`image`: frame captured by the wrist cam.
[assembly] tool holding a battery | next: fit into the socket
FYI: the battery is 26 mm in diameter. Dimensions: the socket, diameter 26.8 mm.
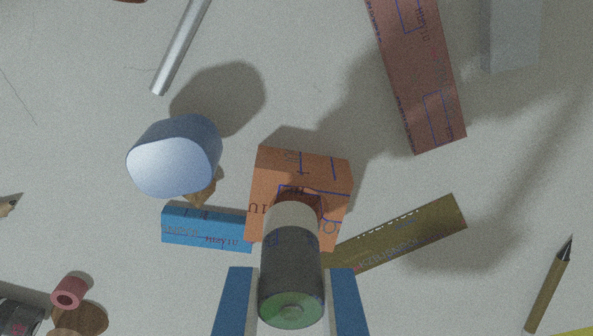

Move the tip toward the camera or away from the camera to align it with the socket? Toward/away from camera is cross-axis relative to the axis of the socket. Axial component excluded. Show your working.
Tip at [290, 220], socket at [298, 211]
Gap along the axis ≈ 9.2 mm
Pushed straight in, it lands at [290, 209]
Its miss has a component of 1.7 px toward the camera
Scale that way ≈ 1.6 px/mm
Offset = 1.7 / 1.6 = 1.1 mm
=> away

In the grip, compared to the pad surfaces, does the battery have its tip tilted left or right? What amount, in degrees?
left, 1 degree

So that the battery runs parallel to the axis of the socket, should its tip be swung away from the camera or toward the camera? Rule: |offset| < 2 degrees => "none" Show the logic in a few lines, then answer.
Tip at [290, 220]
50 mm back along its center line: [291, 311]
If it were straight, that would be at [289, 302]
The difference has a component of 8.9 px away from the camera
At about 1.83 px/mm, that's 8.9 / 1.83 = 4.9 mm
Its rear end leans asin(4.9 / 50) = 6° that way, so its tip points toward the camera
=> away
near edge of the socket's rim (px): [299, 189]
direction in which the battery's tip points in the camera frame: [-0.02, -0.58, 0.81]
